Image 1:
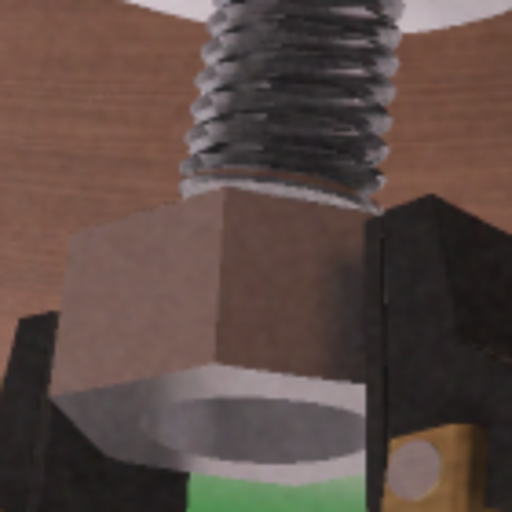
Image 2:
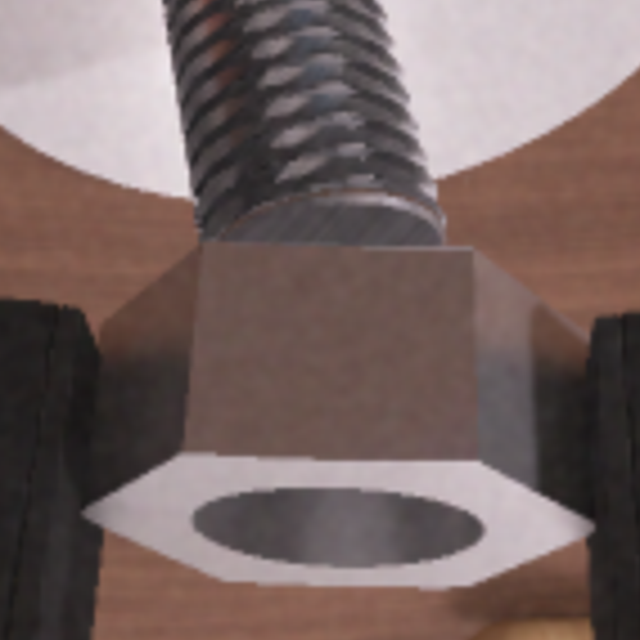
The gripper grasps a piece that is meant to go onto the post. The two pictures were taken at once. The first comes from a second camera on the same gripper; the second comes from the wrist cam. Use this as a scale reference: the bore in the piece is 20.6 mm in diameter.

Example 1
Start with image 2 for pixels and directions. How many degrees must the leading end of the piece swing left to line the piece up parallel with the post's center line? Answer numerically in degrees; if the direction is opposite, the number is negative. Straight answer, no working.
+13
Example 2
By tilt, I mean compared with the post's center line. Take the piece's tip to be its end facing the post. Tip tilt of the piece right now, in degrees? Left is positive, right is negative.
-13°
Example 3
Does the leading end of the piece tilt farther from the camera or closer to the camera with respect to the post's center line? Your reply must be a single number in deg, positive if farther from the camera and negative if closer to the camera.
-4
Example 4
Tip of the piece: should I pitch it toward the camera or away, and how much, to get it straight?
Away, 4°
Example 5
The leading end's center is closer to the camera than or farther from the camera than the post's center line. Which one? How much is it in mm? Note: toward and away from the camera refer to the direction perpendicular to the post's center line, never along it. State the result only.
0 mm
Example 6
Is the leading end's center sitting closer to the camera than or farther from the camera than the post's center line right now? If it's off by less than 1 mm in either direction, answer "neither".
neither
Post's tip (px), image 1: (277,209)
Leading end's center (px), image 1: (266,270)
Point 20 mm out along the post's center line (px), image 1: (247,404)
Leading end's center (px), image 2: (344,333)
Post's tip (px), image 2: (328,265)
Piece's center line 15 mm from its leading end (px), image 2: (338,506)
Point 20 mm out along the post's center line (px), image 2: (380,478)
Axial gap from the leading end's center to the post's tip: 6 mm
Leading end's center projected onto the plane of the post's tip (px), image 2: (328,267)
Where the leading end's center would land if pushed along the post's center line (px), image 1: (275,208)
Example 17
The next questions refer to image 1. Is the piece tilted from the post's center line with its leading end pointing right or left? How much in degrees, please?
Left, 6 degrees
